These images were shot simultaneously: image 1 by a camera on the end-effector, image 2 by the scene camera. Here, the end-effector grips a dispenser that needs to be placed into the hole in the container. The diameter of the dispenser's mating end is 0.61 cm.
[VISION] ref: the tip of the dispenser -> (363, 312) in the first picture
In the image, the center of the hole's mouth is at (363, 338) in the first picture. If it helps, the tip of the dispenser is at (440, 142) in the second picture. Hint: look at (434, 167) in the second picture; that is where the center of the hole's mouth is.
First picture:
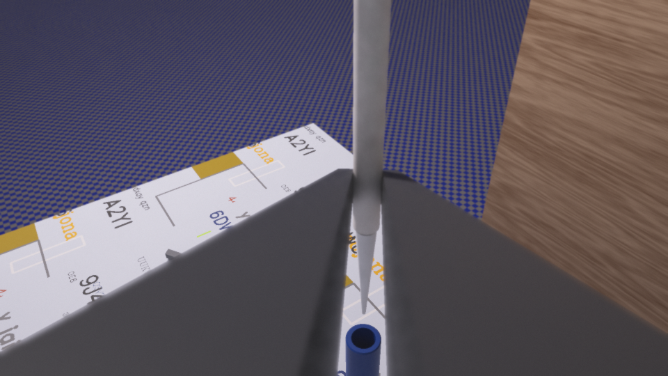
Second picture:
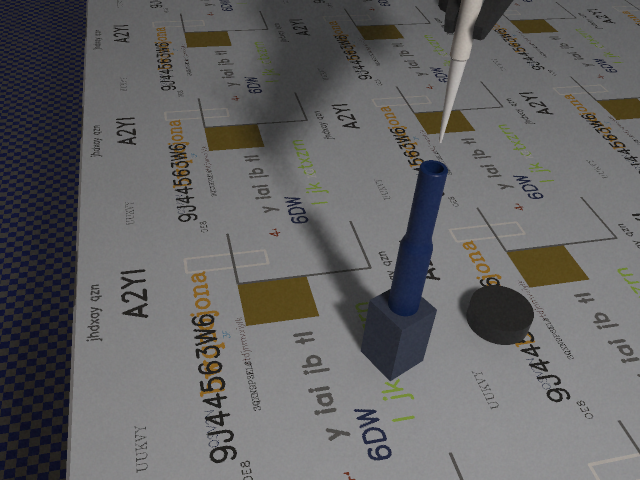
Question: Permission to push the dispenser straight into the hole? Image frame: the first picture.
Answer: Yes. It's lined up and straight, so push it straight in.
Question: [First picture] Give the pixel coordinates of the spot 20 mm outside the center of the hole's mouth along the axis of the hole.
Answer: (364, 299)
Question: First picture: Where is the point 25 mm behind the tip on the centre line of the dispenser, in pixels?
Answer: (365, 258)
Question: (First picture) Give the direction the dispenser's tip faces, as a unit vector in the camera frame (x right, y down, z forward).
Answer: [0.02, 0.78, 0.62]
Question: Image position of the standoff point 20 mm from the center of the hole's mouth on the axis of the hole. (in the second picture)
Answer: (443, 126)
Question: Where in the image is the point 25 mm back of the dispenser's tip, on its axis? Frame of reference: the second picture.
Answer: (452, 87)
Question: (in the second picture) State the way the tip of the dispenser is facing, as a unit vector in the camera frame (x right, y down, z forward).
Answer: [-0.07, 0.75, 0.66]
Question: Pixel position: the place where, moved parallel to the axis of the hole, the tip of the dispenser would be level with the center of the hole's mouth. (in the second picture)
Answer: (434, 168)
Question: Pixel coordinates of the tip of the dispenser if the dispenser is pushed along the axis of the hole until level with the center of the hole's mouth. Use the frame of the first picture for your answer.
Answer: (363, 337)
